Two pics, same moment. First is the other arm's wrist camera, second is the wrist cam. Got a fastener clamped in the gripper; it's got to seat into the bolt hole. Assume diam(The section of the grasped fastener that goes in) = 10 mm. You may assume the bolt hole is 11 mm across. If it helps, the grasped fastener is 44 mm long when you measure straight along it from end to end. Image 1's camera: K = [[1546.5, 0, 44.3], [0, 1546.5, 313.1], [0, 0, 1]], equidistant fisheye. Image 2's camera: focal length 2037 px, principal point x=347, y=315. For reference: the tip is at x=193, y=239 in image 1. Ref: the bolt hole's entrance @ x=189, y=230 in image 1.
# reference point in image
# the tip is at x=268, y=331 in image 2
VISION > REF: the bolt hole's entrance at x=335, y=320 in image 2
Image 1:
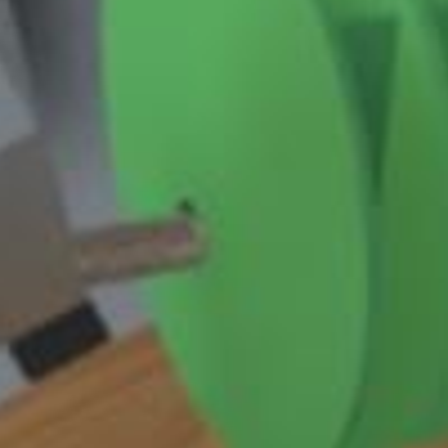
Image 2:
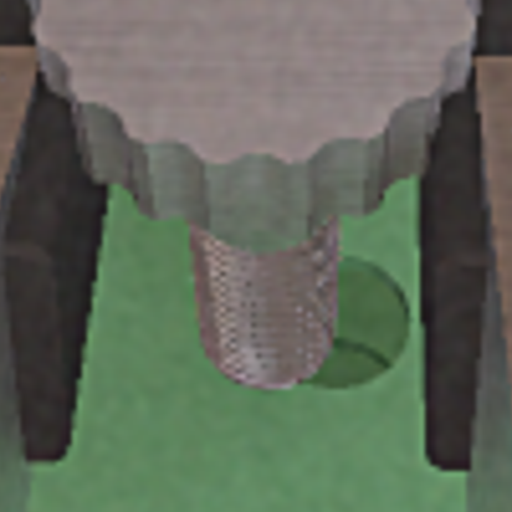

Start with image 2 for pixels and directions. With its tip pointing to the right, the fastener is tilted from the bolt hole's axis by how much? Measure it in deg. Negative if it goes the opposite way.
-1
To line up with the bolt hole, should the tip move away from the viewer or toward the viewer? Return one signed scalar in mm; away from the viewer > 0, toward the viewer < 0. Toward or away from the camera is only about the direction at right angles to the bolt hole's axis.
+1
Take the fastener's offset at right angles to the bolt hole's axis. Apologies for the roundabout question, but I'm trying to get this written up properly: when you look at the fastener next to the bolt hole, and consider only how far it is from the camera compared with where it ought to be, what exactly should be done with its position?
Move it farther from the camera
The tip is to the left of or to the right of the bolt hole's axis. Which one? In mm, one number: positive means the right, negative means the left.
-5
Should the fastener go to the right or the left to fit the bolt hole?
It should go to the right.
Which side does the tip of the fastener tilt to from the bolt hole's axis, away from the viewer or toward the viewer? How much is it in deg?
away, 1°
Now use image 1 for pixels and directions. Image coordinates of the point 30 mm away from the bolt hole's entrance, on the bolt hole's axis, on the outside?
x=20, y=265
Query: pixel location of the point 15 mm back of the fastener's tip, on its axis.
x=108, y=254
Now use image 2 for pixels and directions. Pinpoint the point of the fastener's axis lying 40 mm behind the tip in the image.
x=256, y=15
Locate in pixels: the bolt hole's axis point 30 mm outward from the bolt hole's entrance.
x=337, y=94
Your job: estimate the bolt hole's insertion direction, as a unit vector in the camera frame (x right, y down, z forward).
[-0.01, 0.45, 0.89]
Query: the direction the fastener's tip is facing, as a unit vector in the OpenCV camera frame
[-0.02, 0.44, 0.90]
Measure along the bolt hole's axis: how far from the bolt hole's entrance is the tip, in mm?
1 mm
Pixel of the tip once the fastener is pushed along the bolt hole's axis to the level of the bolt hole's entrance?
x=268, y=340
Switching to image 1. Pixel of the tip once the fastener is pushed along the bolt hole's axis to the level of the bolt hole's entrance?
x=201, y=237
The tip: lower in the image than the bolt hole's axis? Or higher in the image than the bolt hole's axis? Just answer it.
lower
